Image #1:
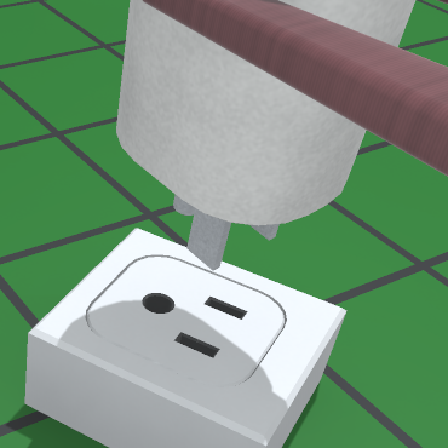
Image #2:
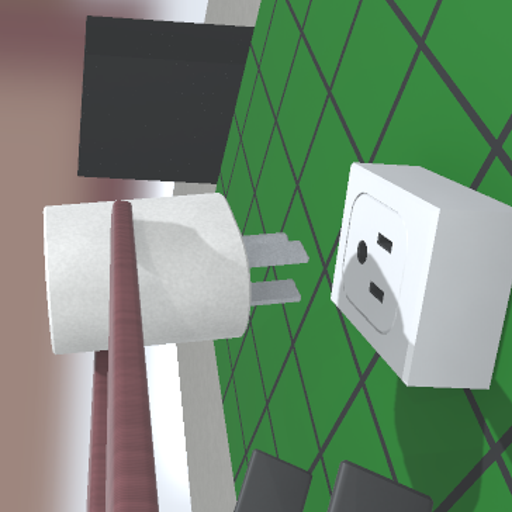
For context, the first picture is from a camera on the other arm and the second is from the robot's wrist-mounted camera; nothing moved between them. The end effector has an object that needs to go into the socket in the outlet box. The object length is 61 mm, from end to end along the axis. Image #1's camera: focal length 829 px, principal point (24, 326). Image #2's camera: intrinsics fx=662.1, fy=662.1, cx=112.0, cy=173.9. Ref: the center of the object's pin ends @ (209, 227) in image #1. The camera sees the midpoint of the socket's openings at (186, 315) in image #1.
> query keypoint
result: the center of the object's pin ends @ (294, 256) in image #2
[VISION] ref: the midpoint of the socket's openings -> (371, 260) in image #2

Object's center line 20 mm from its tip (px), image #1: (232, 129)
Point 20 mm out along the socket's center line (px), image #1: (205, 226)
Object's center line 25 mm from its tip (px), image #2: (195, 265)
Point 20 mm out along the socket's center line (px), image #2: (293, 256)
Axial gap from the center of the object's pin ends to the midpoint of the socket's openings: 20 mm
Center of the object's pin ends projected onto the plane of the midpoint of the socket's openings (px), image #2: (372, 260)
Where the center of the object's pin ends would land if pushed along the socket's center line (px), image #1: (190, 316)
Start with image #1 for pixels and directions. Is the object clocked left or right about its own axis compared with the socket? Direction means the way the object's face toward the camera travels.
Left
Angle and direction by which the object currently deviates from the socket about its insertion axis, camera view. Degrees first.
21° clockwise
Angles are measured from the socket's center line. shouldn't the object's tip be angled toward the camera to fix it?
yes
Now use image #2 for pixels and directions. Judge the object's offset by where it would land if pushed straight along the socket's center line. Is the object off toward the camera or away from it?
toward
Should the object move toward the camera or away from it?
away
